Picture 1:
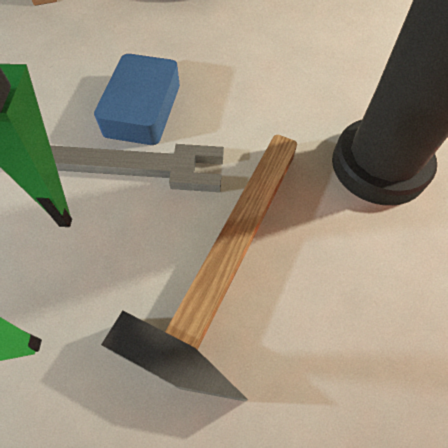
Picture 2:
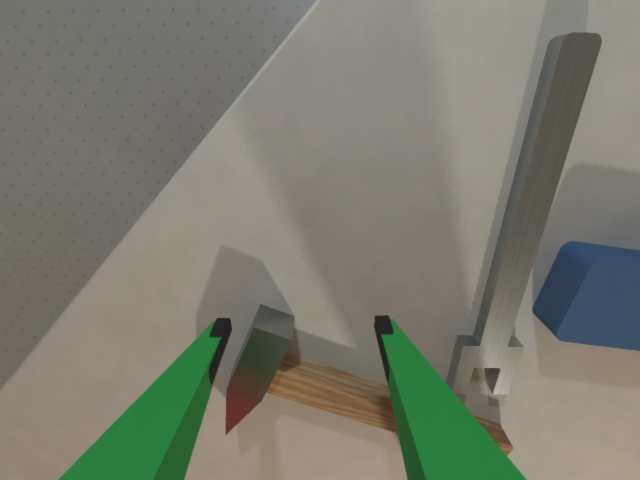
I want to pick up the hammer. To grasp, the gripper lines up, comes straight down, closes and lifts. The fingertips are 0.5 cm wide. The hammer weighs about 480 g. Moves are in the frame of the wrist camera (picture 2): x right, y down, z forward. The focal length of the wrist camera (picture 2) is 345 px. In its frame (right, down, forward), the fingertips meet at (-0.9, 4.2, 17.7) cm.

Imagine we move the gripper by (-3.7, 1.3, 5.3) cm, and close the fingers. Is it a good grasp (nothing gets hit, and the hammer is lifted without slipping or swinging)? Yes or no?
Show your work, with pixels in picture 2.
Open fingertips: (196, 324) and (305, 322)
Their height above the table: 1.6 cm
Way in: clear.
The fingers overlap it by 1.0 cm from their tips.
They meet a corner or a slope.
That's too steep for friction to hold.
Answer: No

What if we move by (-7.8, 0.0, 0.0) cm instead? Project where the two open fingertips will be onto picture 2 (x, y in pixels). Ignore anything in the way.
(80, 324) and (222, 321)

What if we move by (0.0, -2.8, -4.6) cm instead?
(200, 280) and (393, 276)
